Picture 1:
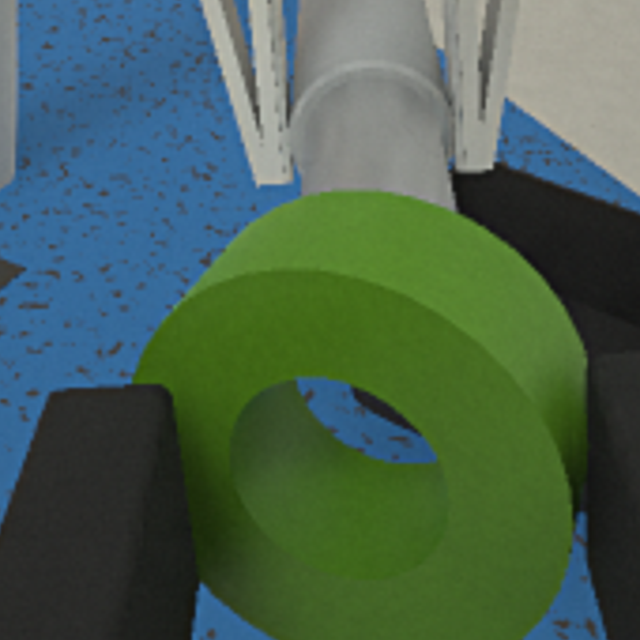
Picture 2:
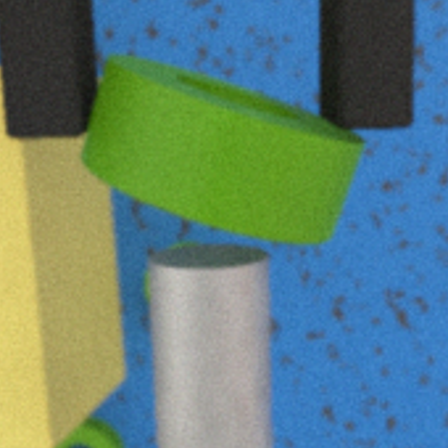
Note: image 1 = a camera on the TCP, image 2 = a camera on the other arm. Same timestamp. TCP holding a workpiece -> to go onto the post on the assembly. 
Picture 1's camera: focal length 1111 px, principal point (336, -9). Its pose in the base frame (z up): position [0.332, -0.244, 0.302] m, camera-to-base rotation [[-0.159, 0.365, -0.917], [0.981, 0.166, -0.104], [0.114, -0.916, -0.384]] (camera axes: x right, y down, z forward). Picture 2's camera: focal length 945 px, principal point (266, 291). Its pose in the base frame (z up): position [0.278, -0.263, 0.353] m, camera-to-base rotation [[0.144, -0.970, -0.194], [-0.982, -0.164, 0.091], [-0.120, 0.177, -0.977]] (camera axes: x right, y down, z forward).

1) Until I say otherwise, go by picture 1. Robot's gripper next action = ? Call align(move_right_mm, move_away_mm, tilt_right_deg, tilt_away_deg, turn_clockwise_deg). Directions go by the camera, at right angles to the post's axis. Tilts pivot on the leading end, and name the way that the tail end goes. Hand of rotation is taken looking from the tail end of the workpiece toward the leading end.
align(0.3, -2.9, 19, 4, 0)
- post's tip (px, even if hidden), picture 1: (384, 291)
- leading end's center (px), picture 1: (387, 375)
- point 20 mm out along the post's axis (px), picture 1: (398, 478)
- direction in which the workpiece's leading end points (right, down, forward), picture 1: [0.33, -0.27, 0.91]
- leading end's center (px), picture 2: (208, 195)
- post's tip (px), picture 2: (208, 255)
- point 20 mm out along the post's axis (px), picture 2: (201, 75)
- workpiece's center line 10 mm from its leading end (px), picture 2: (234, 111)
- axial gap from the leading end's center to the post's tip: 6.4 mm
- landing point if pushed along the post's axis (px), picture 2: (210, 250)
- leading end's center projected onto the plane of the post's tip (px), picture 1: (383, 323)

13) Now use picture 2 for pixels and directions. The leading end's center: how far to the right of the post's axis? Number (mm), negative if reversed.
0.2
